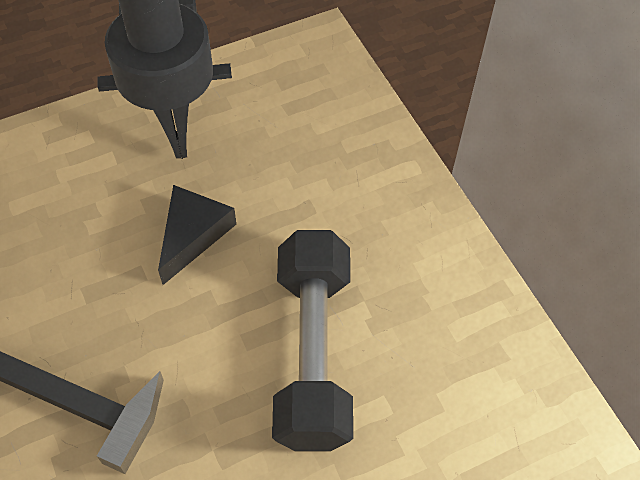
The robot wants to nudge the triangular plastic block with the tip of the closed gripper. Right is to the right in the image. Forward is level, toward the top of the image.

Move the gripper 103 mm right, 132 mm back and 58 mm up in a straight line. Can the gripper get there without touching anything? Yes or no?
Yes
